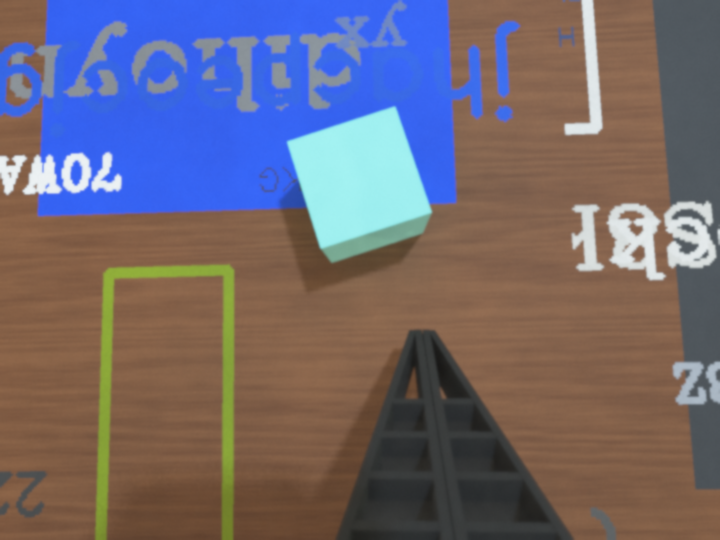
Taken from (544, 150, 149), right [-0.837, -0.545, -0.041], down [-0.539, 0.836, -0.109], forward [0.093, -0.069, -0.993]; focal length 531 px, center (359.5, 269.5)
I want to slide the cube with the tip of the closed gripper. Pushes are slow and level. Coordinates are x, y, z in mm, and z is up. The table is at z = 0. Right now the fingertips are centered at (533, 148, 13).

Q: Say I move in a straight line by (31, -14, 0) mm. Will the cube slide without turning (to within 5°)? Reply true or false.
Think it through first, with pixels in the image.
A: The push goes from (421, 346) to (350, 236).
In the image, it goes mostly up.
The center of mass is at (360, 191).
The push's line passes left of the center of mass.
Pushing up, left of the center of mass, turns it clockwise.
Answer: false

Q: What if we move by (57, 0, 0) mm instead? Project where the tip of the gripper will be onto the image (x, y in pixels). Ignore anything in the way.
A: (236, 225)

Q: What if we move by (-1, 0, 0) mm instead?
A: (423, 347)
